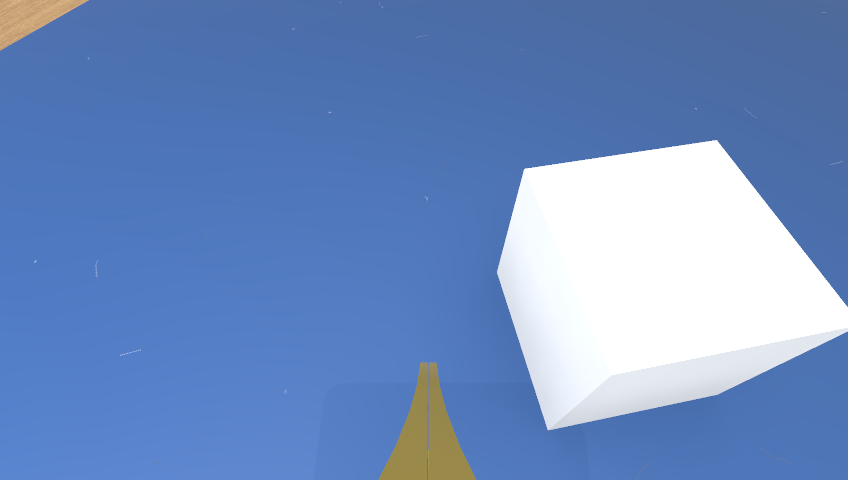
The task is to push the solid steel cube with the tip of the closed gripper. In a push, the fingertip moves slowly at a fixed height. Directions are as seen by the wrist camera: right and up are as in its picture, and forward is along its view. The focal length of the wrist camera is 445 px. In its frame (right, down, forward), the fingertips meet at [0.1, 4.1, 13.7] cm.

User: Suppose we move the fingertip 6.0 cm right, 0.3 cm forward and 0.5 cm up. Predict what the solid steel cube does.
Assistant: It slides, and turns counterclockwise by about 25° (seen from above).

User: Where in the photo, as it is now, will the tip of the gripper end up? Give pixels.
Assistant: [619, 355]

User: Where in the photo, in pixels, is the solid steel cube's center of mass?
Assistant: [628, 291]

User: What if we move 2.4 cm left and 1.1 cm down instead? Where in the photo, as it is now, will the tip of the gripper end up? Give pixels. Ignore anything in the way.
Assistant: [349, 409]

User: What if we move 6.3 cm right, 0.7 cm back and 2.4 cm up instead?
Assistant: [643, 299]

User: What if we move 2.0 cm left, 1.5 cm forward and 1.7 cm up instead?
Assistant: [368, 310]

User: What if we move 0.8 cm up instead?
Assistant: [428, 347]
